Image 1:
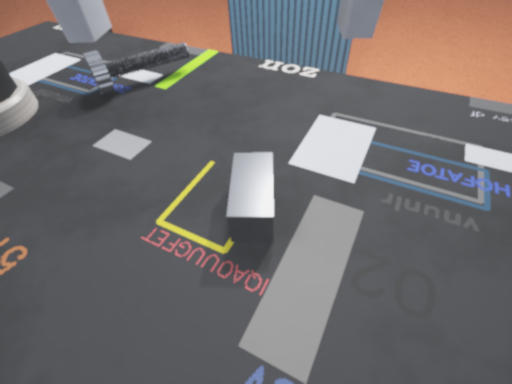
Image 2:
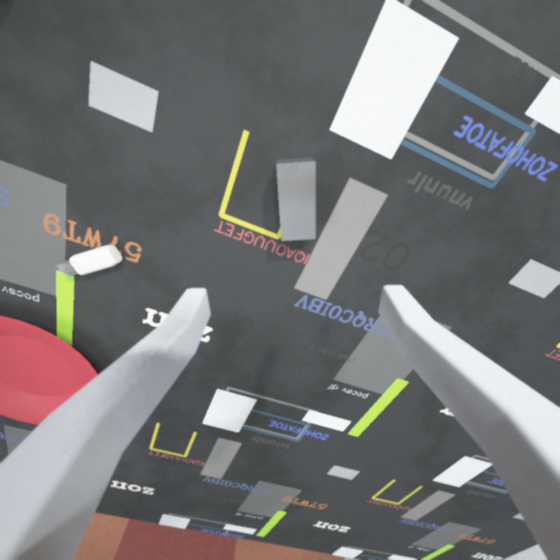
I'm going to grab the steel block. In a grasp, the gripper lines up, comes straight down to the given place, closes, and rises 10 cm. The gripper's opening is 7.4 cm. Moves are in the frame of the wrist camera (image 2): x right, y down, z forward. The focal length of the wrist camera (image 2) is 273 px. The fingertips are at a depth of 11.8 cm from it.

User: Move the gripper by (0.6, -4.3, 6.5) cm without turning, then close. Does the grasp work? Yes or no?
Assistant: No
